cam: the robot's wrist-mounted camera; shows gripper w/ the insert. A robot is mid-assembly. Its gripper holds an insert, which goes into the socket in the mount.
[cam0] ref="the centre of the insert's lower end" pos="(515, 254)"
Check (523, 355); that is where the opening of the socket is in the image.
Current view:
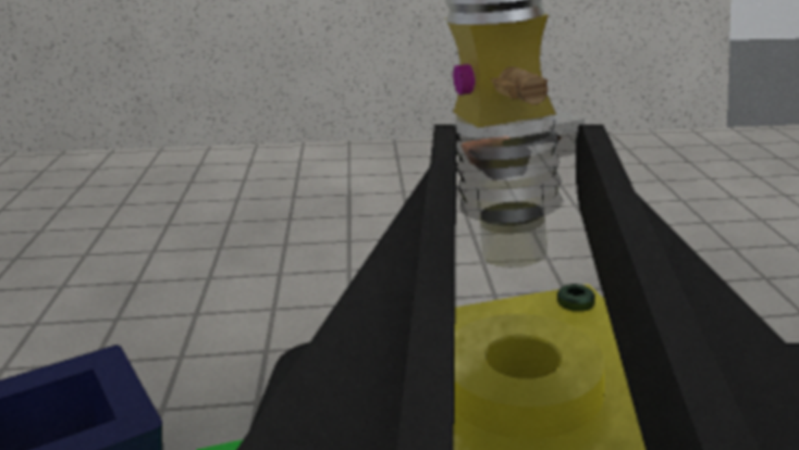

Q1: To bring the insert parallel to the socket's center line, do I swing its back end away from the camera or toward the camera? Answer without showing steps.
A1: toward

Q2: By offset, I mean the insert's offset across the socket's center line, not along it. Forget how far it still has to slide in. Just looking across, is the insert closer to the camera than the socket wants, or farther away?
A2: farther away

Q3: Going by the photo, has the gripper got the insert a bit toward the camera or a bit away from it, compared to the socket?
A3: A bit away from the camera, 11.0 mm.
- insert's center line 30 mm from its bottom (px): (500, 71)
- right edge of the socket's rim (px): (560, 357)
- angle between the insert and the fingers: 99 degrees
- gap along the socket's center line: 10.5 mm
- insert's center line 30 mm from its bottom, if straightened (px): (517, 72)
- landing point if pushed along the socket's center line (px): (514, 316)
